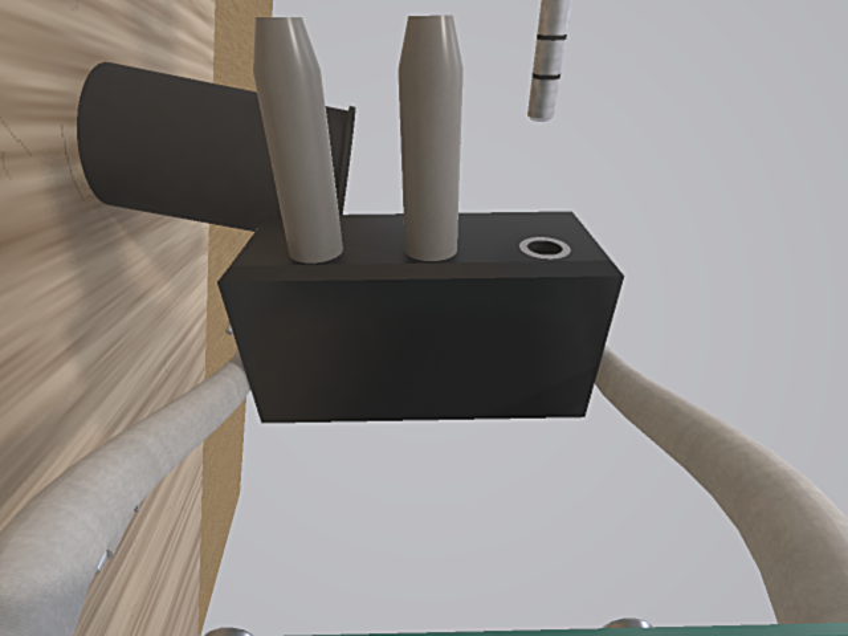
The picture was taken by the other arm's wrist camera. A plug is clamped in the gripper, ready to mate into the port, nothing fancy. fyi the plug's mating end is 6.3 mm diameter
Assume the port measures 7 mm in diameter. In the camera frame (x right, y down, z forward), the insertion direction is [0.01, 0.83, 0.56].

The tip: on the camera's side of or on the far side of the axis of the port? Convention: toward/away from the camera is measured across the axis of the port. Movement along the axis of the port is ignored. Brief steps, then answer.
Tip at (540, 119), port at (544, 247)
Gap along the axis ≈ 17.5 mm
Pushed straight in, it lands at (530, 191)
Its miss has a component of 54.4 px away from the camera
Scale that way ≈ 1.58 px/mm
Offset = 54.4 / 1.58 = 34.4 mm
Answer: Far side

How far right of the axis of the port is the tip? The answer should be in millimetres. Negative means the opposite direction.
-4.8

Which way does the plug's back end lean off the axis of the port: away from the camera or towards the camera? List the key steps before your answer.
If it were straight, the plug would be seen about 80° from end-on
It's seen about 77° from end-on
Its back end leans 80 - 77 = 3° towards the camera, so its tip points away from the camera
Answer: Towards

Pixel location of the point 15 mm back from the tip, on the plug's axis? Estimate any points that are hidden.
(550, 47)

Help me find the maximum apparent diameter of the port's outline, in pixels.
36

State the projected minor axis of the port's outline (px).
15

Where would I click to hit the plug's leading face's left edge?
(530, 119)

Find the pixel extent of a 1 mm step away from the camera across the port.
2.1

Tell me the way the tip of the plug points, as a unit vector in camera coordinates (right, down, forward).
[0.01, 0.79, 0.61]

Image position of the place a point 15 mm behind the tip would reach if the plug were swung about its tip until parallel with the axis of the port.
(549, 46)

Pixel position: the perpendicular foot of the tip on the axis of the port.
(558, 157)
